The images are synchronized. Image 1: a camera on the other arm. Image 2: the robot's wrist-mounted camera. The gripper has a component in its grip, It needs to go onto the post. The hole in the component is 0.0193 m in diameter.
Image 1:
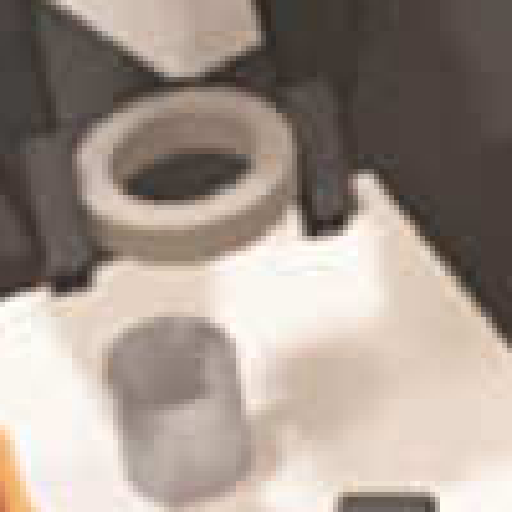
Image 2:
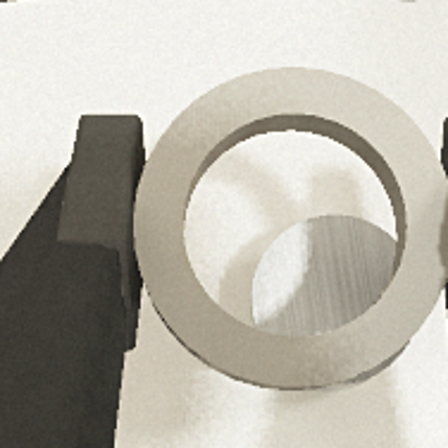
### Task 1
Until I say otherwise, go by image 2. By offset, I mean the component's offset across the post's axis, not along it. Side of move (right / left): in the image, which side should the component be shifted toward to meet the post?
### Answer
Right
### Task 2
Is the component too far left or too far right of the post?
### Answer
left
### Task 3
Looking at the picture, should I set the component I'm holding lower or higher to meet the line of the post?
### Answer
lower
